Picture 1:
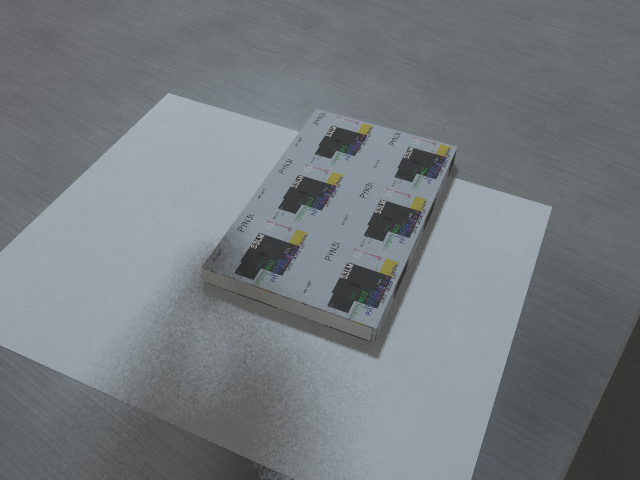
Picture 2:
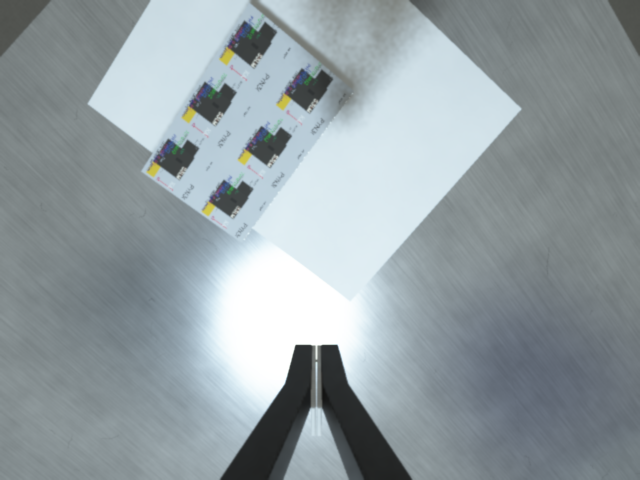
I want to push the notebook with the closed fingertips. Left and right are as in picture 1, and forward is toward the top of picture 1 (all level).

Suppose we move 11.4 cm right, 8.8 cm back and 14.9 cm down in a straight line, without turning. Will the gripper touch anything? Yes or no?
No
